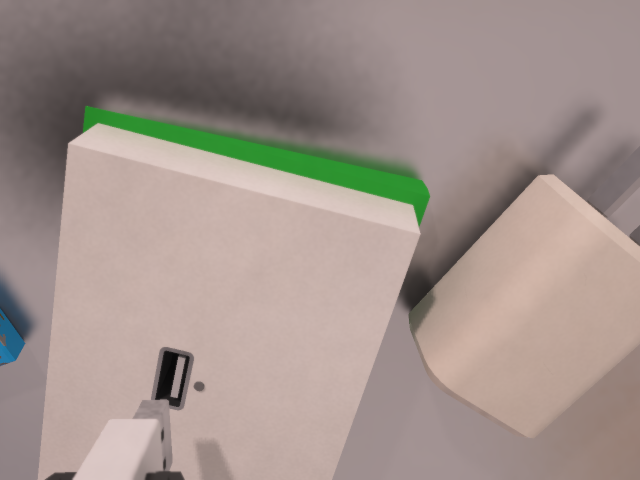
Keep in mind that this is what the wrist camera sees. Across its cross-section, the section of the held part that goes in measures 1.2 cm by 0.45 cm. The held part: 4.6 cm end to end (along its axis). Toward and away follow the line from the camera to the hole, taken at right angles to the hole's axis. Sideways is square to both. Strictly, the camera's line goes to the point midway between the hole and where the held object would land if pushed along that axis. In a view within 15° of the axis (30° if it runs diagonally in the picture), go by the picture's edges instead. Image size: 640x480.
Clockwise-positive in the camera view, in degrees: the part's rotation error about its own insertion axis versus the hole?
-14.8°

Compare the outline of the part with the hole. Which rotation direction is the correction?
Clockwise

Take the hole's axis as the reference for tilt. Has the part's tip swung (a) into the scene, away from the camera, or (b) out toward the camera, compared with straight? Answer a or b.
a

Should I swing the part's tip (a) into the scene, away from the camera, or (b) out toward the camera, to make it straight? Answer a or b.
b

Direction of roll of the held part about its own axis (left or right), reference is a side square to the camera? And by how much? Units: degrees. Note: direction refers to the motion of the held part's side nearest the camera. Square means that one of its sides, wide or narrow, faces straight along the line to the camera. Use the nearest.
Left, 24.9°

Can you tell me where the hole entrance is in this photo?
(172, 379)

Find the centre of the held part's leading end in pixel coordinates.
(157, 431)

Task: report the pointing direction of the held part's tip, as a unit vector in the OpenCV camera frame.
[-0.01, -0.25, 0.97]

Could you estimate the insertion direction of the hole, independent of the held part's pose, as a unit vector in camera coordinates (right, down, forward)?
[0.04, -0.42, 0.91]

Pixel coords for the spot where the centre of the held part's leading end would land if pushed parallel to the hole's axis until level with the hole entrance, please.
(178, 380)

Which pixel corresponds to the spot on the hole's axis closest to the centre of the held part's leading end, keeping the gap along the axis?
(151, 429)
